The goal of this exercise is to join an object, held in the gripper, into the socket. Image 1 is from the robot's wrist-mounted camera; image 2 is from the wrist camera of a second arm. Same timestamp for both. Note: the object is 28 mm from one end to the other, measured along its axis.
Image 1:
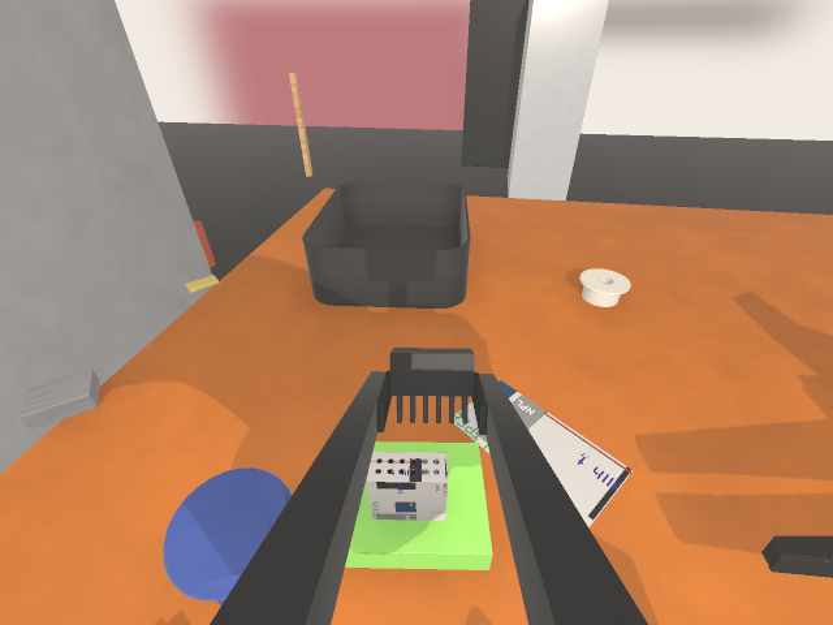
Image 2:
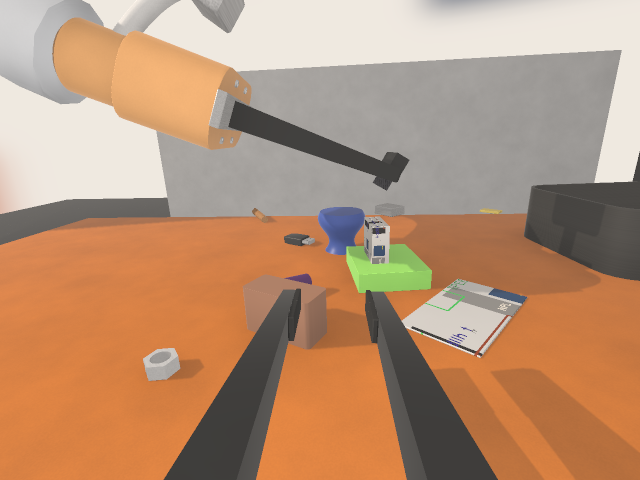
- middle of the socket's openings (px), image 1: (407, 465)
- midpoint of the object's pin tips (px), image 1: (432, 420)
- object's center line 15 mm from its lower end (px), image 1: (432, 382)
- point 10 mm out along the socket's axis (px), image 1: (407, 452)
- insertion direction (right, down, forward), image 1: [0.01, 0.81, 0.58]
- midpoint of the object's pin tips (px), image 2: (379, 186)
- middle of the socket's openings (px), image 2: (376, 221)
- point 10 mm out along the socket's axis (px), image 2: (376, 209)
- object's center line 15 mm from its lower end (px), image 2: (389, 170)
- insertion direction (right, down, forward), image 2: [0.03, 0.96, 0.29]
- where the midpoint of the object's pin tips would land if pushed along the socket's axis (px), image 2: (378, 224)
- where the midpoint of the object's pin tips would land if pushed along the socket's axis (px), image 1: (431, 467)
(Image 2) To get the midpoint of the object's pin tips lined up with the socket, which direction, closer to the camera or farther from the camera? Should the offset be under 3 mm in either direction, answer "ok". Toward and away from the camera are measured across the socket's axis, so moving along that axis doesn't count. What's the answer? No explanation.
farther
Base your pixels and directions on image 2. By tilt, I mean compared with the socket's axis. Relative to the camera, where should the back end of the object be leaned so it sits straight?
Toward the camera
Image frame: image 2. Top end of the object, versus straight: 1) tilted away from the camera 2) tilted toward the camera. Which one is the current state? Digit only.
1
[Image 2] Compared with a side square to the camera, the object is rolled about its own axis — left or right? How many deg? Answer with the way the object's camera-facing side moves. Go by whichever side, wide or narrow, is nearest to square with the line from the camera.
14° right
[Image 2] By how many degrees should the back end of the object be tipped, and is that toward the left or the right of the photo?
30°, toward the left.
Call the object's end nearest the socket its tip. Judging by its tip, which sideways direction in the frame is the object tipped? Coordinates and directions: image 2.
Left
